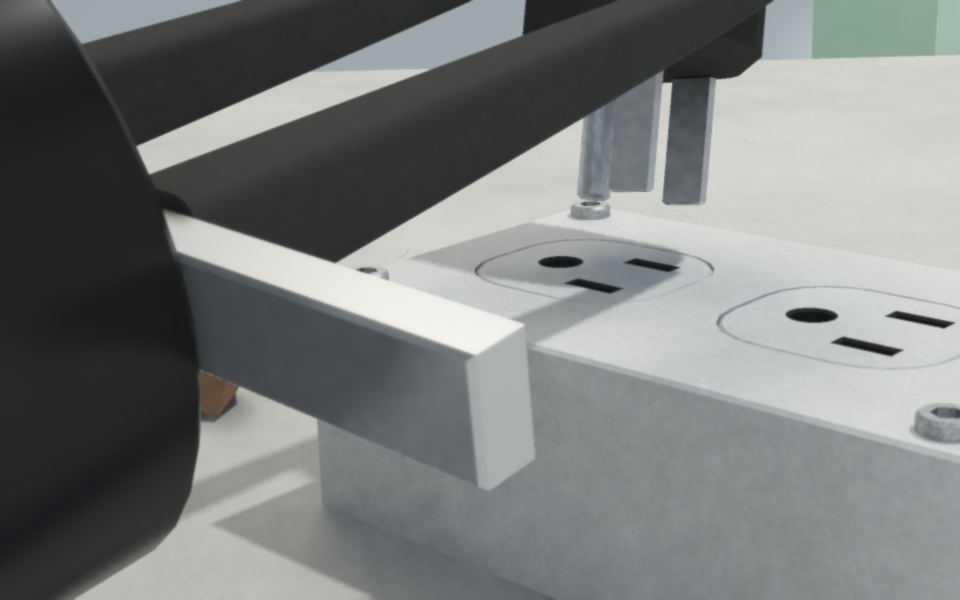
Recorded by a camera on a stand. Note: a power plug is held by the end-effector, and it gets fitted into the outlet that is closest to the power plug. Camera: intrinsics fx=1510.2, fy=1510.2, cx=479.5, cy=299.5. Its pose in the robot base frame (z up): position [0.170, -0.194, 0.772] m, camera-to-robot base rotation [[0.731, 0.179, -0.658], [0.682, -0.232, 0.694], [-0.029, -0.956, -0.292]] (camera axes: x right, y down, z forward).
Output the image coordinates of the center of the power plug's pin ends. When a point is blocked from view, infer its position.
x=627, y=198

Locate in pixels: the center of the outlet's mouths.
x=593, y=268

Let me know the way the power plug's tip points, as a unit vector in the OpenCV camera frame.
[-0.09, 1.00, -0.04]

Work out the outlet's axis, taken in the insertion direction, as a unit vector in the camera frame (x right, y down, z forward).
[0.03, 0.96, 0.29]

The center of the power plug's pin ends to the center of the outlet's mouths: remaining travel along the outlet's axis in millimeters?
8.5 mm

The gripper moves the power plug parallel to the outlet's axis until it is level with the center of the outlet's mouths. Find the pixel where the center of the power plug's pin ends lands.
x=627, y=257

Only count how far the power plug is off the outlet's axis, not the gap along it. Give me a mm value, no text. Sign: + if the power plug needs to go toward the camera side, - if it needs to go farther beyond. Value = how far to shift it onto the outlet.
5.6

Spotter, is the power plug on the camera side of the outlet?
No

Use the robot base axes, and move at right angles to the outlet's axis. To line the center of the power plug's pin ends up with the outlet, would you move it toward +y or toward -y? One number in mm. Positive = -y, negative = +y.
7.2

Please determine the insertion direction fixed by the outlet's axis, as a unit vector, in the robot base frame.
[0.00, 0.00, -1.00]

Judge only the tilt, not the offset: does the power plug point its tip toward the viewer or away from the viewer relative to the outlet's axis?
Toward

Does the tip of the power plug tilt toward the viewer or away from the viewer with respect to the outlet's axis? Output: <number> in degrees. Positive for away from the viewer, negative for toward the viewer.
-20.0

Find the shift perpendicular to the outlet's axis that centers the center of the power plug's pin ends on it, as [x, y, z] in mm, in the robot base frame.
[-0.2, -7.2, 0.0]

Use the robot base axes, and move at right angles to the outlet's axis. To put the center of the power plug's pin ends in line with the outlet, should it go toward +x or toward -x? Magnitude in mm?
0.2 mm -x
